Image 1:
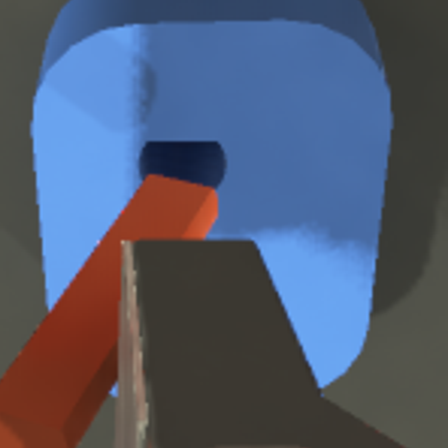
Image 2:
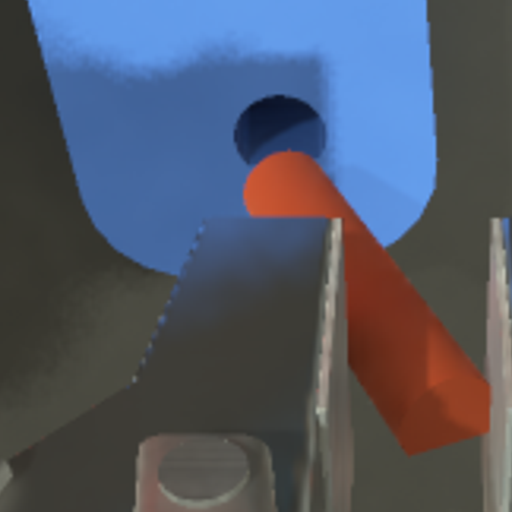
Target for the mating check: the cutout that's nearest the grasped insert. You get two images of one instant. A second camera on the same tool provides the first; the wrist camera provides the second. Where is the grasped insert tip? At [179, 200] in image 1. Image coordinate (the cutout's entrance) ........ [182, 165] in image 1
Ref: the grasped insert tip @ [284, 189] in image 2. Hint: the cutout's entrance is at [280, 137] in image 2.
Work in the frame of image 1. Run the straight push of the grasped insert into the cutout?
Not yet. Swing the grasped insert's rear end 19° right, pivoting on its tip. Turn it 4° counterclockwise, as seen from its rear end. Shift the grasped insert 0.9 mm to the far side. Then guide it straight in.
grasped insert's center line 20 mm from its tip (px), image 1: [97, 324]
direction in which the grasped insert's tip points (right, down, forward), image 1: [0.40, -0.60, 0.69]
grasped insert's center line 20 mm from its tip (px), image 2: [369, 308]
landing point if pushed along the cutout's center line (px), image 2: [283, 145]
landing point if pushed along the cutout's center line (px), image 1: [180, 157]

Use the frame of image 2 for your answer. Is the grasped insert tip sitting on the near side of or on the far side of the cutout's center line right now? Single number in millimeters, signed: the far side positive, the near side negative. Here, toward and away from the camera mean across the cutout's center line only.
0.9
